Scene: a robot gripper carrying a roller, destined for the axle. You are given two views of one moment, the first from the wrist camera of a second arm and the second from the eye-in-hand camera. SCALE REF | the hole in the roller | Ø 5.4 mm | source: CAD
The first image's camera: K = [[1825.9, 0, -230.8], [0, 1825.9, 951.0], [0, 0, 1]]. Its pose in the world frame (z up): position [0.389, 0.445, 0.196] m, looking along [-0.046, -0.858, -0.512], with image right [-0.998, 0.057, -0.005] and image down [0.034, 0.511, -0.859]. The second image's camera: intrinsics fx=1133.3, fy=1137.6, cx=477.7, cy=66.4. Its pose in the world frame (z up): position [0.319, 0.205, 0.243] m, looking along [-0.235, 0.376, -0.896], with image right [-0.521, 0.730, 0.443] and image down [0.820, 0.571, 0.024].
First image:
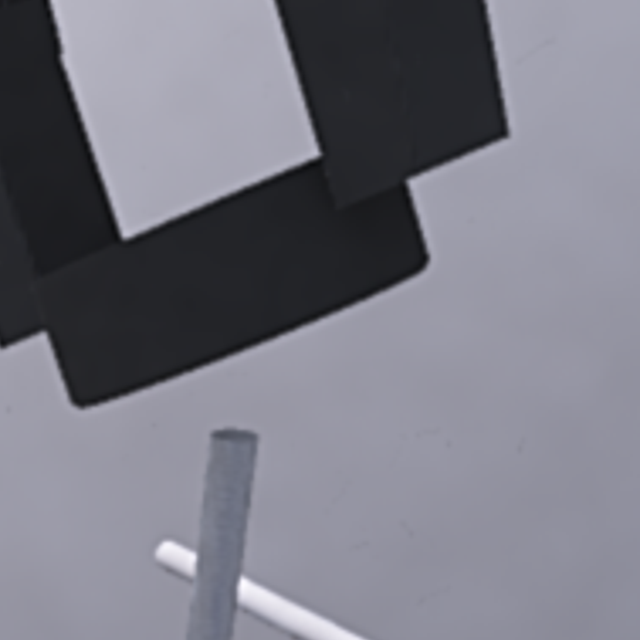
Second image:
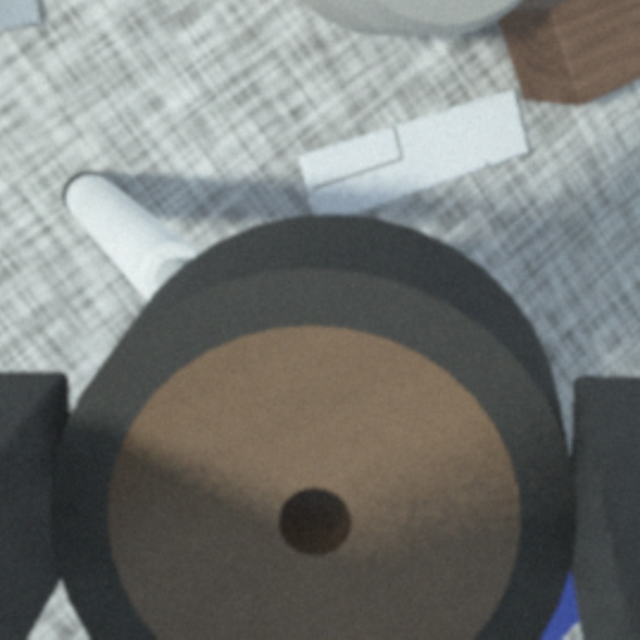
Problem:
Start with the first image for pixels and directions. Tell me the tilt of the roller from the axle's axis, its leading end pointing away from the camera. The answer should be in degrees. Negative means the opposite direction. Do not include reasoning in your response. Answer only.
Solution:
-9.1
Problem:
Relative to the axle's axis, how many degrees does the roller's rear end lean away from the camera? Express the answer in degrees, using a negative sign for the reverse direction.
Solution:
+9.1
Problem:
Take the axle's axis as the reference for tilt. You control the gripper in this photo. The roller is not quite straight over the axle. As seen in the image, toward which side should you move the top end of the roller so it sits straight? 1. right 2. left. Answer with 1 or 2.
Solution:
1
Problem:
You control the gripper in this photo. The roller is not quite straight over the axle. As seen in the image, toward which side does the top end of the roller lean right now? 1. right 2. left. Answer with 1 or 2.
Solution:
2
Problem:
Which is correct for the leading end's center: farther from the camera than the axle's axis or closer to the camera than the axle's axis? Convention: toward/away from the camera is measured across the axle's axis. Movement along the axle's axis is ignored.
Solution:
Closer
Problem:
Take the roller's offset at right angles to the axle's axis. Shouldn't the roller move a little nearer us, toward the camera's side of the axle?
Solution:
No
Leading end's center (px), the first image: (246, 340)
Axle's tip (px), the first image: (234, 435)
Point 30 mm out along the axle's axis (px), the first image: (272, 135)
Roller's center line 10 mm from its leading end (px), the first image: (216, 246)
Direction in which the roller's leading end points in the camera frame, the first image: [0.38, 0.89, 0.25]
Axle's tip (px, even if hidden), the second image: (289, 384)
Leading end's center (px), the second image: (335, 429)
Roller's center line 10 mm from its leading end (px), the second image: (321, 492)
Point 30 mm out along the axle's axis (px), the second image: (417, 504)
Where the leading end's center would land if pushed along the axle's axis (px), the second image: (298, 395)
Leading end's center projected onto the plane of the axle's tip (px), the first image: (234, 438)
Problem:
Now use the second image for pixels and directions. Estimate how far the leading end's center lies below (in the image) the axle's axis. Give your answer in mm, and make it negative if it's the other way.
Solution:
+1.1
